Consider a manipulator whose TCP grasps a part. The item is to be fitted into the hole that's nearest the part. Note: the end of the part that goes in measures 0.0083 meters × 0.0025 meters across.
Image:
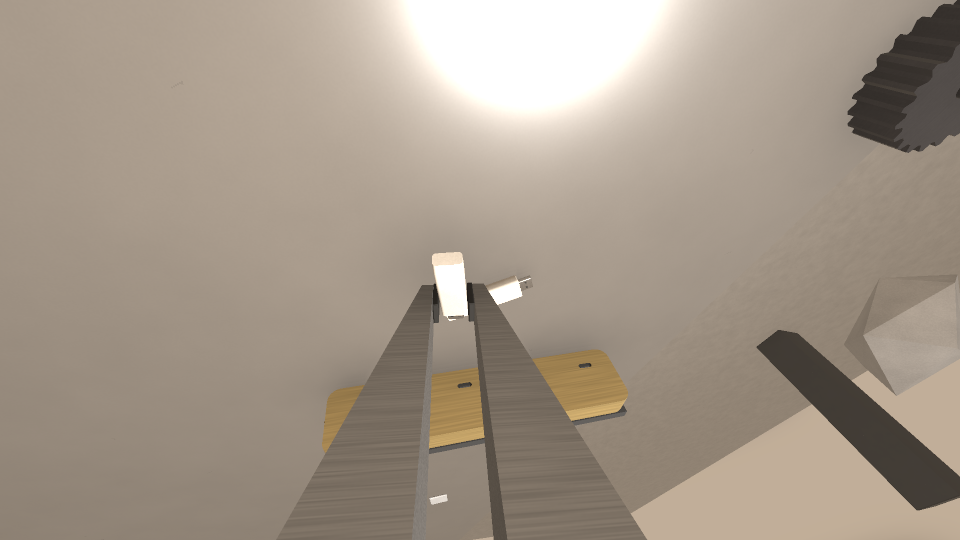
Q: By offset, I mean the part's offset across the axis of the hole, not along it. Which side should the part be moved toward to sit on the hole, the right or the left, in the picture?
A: right
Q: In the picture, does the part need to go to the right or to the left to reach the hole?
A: It needs to go to the right.
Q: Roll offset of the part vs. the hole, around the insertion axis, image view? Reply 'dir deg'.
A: cw 8
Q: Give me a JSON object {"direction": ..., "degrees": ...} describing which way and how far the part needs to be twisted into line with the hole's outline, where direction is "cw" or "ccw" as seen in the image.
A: {"direction": "ccw", "degrees": 8}
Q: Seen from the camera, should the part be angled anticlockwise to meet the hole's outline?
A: Yes
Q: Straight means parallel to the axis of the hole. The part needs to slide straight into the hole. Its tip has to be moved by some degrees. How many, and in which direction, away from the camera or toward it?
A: 14 degrees, toward the camera.
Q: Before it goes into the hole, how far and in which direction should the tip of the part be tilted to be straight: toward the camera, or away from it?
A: 14° toward the camera
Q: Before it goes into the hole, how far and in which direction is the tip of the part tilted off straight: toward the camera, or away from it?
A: 14° away from the camera
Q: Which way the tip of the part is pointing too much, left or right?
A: It points too much to the right.
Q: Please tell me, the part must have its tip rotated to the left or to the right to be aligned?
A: To the left.
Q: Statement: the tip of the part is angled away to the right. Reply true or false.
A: true
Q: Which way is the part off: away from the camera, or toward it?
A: away
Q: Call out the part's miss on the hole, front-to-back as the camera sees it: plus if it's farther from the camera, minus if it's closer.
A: +1 mm
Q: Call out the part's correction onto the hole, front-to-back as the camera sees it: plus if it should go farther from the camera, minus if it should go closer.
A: -1 mm
